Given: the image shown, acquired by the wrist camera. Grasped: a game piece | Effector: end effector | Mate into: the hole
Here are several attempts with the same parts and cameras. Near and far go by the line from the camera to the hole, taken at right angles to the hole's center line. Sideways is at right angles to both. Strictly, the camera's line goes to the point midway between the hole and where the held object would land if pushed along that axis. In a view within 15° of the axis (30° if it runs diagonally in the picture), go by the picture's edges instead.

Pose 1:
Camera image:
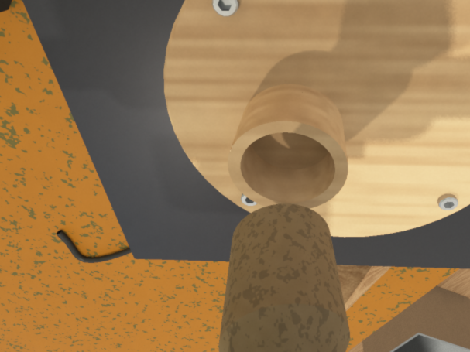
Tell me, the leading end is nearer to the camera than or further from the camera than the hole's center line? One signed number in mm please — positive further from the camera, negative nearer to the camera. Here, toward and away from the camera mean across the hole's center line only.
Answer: 11

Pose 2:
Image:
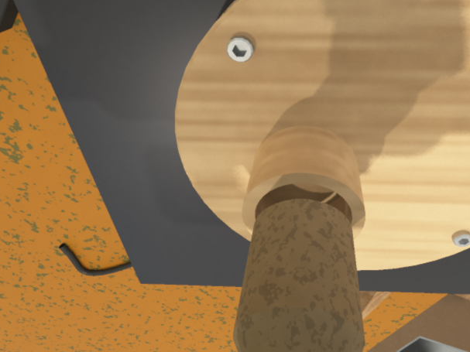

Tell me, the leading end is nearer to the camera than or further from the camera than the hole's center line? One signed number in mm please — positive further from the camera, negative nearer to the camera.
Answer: 0

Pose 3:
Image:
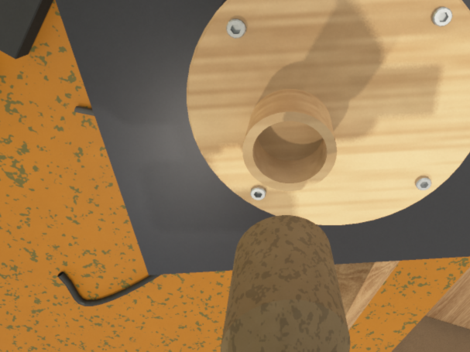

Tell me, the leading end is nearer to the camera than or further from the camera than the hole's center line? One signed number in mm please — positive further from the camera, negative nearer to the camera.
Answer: 8

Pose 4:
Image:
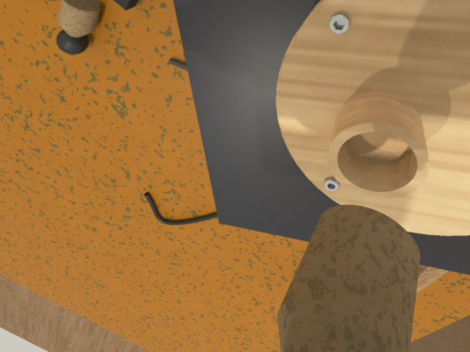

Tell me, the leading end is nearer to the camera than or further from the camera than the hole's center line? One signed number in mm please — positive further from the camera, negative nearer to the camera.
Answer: -2

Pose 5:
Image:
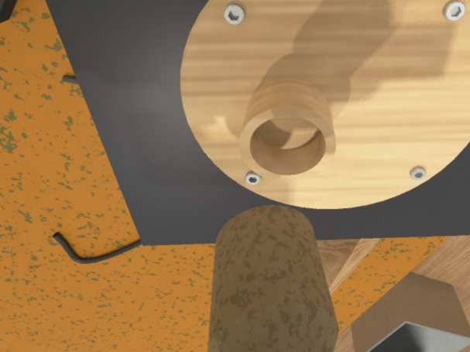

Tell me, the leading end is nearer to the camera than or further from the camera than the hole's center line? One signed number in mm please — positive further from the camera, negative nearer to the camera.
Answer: 4

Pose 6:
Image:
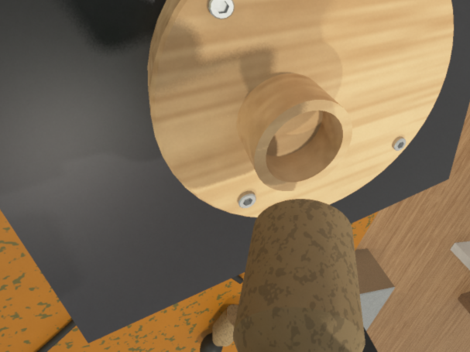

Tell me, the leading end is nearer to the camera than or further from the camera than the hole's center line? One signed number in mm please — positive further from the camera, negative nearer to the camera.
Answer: 4

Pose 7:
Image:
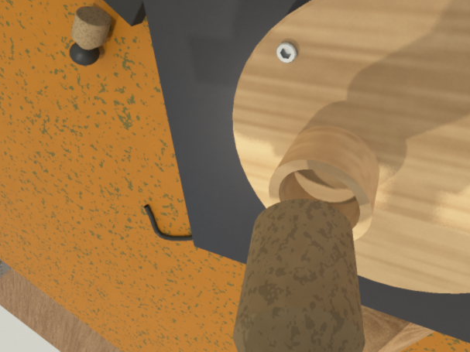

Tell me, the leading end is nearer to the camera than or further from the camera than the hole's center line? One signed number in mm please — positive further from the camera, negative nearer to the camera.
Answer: -5

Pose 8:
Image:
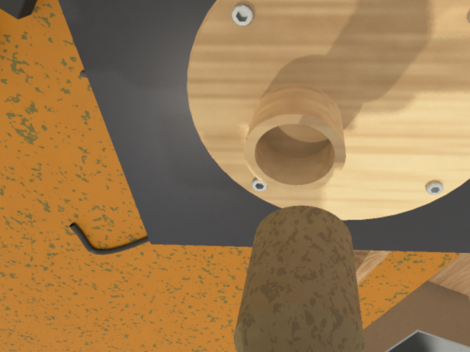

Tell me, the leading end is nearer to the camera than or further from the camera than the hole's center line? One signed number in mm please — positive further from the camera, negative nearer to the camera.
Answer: 5
